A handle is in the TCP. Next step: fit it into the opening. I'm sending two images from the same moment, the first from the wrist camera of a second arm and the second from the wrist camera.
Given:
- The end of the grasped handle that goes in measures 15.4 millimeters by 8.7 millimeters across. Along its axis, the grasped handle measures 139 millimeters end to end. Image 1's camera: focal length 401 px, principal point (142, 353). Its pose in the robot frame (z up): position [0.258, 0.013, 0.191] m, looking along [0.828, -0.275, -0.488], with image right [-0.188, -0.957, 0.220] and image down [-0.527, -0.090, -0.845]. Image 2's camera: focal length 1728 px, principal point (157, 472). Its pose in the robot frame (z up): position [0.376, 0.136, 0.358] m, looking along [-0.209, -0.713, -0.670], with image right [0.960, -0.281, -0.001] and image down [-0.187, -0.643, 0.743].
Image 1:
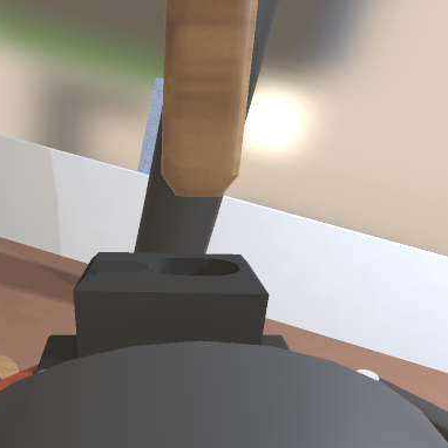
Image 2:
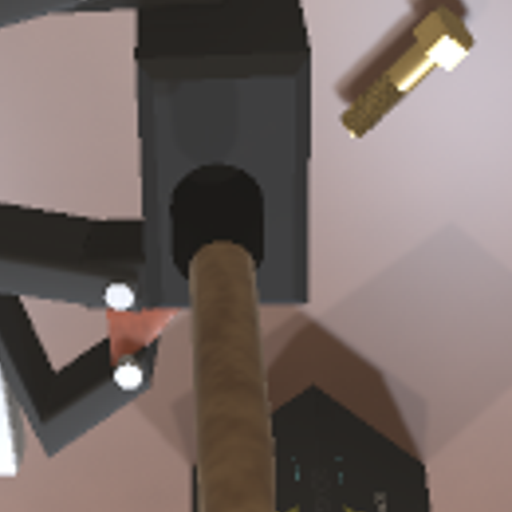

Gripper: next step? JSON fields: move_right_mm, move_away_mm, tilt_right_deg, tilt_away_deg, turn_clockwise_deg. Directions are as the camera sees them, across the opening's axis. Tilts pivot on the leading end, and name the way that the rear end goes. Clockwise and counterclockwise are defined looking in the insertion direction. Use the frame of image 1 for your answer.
{"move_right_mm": 0.0, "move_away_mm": 0.0, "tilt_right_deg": 0, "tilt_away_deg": 0, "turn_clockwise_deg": 0}
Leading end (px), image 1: (198, 195)
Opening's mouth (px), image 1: (193, 266)
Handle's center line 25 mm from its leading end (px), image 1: (208, 41)
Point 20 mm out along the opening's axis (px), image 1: (200, 166)
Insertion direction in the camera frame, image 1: [0.00, 0.88, 0.48]
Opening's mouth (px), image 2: (217, 228)
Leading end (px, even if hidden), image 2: (221, 278)
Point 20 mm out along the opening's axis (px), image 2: (222, 297)
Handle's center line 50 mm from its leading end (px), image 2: (237, 495)
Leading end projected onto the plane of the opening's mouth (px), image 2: (217, 228)
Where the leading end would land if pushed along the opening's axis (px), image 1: (193, 266)
